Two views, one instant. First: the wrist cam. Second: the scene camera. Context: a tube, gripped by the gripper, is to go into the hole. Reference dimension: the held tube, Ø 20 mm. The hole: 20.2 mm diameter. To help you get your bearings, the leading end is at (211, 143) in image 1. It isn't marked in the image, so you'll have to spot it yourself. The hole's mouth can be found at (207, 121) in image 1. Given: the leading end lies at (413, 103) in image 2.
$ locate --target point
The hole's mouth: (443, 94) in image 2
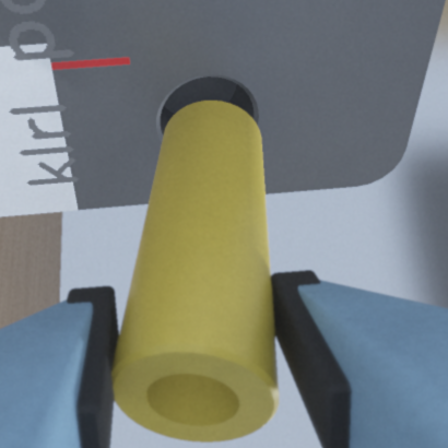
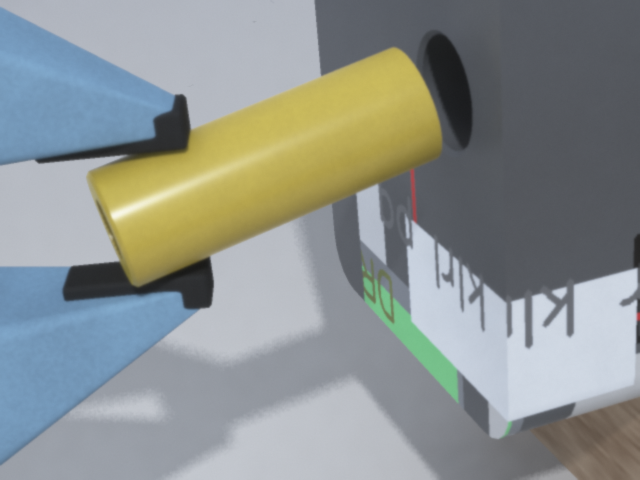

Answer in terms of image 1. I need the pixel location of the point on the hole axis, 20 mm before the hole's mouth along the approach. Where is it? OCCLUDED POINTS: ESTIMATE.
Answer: (223, 178)
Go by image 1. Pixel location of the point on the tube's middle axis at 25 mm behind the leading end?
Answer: (205, 227)
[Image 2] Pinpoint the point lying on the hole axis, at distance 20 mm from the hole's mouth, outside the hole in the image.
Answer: (333, 117)
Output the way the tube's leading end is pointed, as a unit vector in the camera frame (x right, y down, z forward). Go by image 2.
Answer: [0.90, -0.39, 0.20]
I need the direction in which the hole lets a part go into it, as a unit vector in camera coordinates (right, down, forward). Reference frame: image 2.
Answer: [0.93, -0.22, 0.29]
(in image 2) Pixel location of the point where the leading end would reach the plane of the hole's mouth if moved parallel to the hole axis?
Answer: (447, 96)
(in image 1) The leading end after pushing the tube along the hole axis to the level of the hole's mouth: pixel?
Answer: (207, 127)
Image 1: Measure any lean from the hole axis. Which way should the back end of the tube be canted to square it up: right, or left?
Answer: It should be canted right.
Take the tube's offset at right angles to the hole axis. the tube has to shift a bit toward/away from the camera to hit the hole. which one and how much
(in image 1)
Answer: toward, 1 mm
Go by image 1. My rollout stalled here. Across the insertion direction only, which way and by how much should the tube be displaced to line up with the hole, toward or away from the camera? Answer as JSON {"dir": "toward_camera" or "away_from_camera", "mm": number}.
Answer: {"dir": "toward_camera", "mm": 1}
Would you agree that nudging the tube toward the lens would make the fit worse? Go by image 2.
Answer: Yes
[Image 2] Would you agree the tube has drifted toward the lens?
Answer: Yes
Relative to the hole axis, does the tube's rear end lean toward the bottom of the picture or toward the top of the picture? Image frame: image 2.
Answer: Down
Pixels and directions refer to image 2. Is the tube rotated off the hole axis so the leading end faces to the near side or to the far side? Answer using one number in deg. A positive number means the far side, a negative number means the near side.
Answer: -4
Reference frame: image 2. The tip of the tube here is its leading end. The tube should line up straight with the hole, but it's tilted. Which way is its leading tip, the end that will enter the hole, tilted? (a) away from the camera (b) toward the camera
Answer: b
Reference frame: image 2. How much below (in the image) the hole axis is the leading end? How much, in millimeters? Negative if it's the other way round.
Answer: 1
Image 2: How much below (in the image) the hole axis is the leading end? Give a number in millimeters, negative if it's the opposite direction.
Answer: 1
